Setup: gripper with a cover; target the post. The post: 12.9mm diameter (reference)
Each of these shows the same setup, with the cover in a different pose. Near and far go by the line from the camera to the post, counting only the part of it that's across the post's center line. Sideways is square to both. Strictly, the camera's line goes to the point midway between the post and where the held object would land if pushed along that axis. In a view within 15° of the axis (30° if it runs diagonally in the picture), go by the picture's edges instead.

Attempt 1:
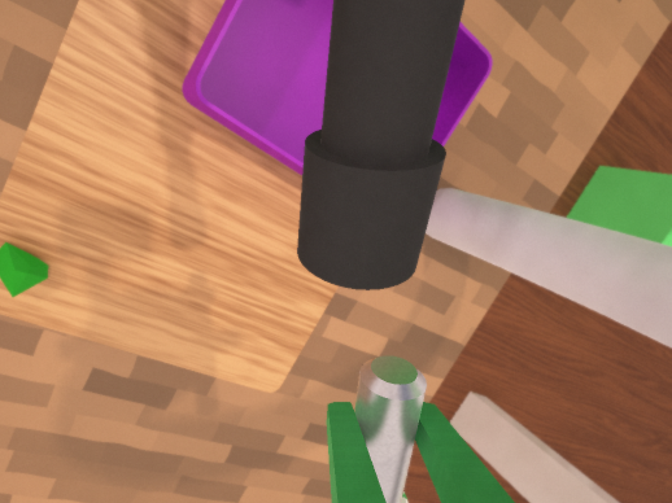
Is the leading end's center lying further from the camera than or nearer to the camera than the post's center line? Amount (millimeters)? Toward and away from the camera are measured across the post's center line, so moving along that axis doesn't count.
further, 9.3 mm
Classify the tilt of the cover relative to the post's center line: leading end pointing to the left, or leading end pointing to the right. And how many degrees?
left, 3.0 deg
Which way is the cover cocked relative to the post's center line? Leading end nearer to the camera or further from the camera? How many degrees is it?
further, 8.3 deg
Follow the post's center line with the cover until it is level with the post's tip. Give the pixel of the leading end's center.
(346, 334)
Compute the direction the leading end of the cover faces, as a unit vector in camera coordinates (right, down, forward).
[-0.01, 0.82, 0.57]

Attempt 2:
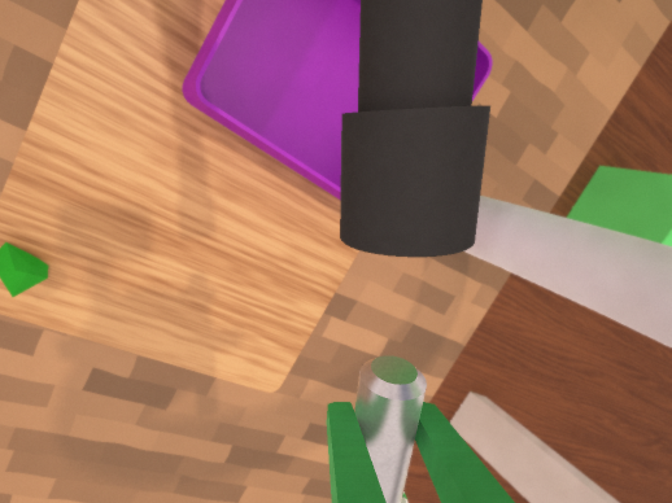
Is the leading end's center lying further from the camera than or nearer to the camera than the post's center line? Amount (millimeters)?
further, 7.0 mm
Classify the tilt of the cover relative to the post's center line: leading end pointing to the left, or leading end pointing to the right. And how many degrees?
right, 5.2 deg
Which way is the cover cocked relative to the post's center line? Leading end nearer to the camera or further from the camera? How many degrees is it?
nearer, 6.0 deg
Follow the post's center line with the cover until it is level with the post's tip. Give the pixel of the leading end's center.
(386, 347)
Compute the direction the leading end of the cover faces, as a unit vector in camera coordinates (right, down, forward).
[0.05, 0.95, 0.31]

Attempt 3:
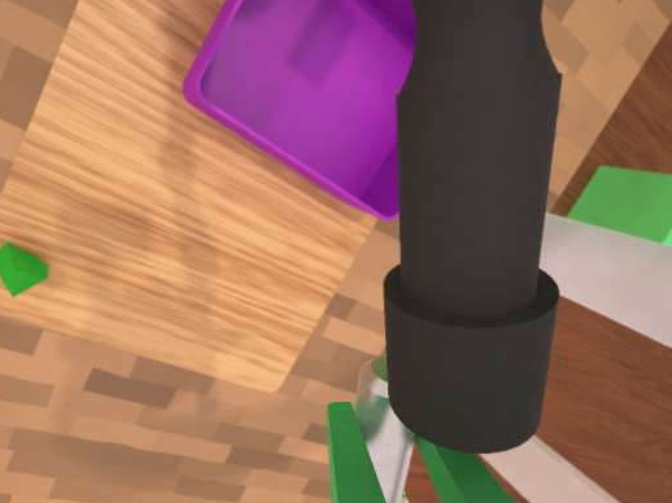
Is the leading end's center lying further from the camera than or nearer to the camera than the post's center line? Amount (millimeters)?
nearer, 5.6 mm
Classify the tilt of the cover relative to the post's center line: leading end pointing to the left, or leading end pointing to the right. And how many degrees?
right, 8.8 deg
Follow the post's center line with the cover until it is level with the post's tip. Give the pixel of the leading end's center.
(457, 407)
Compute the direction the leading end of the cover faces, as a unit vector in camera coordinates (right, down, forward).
[0.17, 0.89, 0.42]

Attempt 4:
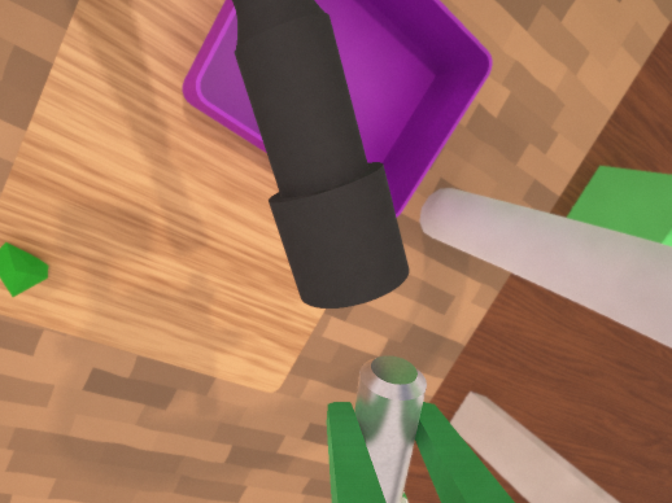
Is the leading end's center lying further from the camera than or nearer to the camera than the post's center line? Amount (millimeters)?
further, 12.3 mm
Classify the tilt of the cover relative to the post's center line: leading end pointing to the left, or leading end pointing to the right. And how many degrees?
right, 20.5 deg
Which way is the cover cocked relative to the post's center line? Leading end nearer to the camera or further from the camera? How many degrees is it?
nearer, 2.1 deg
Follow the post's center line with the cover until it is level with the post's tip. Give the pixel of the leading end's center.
(348, 327)
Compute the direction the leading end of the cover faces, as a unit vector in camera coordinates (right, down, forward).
[0.32, 0.90, 0.28]

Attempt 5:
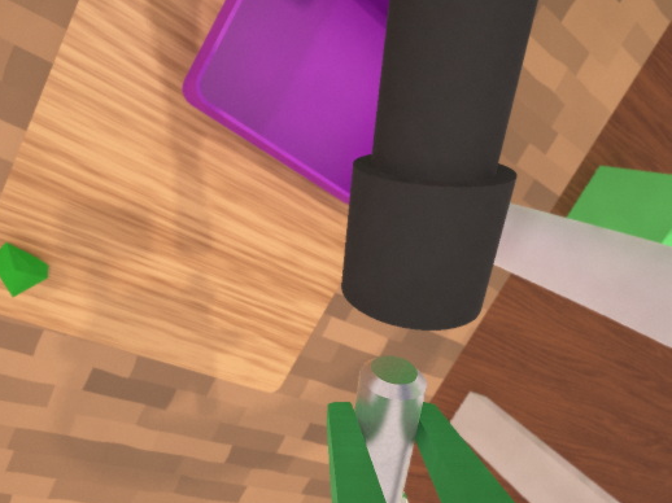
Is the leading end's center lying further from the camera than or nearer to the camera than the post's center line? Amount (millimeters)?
nearer, 0.3 mm
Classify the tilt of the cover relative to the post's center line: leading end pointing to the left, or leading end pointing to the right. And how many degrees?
0.0 deg
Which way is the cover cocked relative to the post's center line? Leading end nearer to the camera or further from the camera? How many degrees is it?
further, 0.4 deg
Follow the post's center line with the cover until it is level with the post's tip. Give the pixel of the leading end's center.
(394, 370)
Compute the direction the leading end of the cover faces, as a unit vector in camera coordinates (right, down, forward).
[0.00, 0.90, 0.44]

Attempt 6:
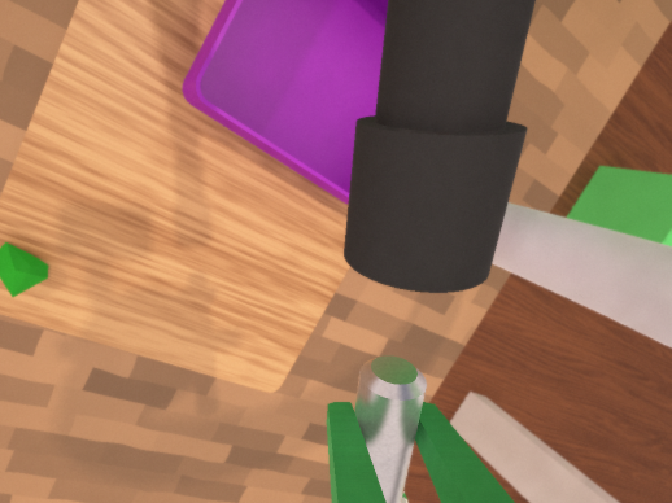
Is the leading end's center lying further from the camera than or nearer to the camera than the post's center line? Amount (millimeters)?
0.0 mm
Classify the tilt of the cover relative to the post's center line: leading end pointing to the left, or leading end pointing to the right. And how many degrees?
0.0 deg
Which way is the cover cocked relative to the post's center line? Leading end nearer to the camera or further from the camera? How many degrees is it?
0.0 deg
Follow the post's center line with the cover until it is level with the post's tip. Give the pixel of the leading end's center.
(393, 369)
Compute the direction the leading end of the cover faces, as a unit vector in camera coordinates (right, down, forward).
[0.00, 0.90, 0.43]

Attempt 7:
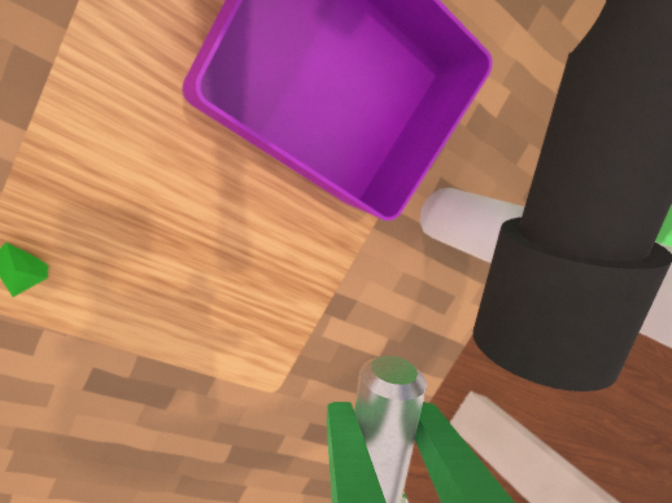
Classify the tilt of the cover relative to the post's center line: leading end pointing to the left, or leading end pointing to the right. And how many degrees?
left, 0.3 deg
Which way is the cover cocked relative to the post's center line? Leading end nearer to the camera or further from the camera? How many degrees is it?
nearer, 0.6 deg
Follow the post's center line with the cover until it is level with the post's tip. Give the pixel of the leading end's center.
(532, 371)
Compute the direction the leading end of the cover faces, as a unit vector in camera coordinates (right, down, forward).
[-0.01, 0.90, 0.43]

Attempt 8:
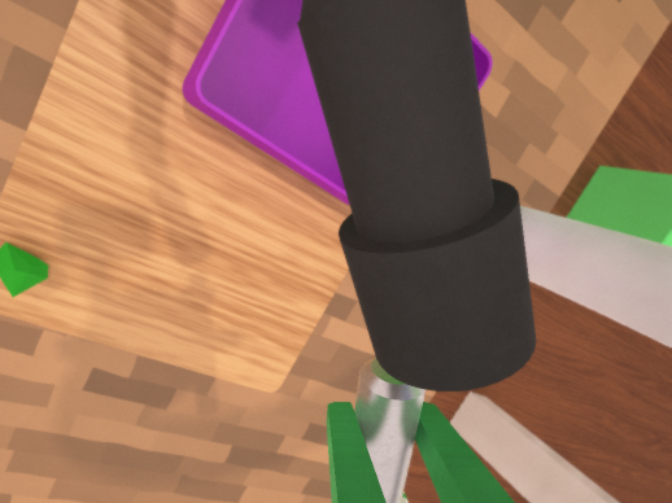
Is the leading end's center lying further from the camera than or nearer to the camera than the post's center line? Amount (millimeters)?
nearer, 7.8 mm
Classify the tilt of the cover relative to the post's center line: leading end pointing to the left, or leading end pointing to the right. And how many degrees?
right, 18.9 deg
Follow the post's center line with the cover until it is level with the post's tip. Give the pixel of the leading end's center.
(432, 407)
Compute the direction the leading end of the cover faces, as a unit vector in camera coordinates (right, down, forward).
[0.35, 0.86, 0.39]
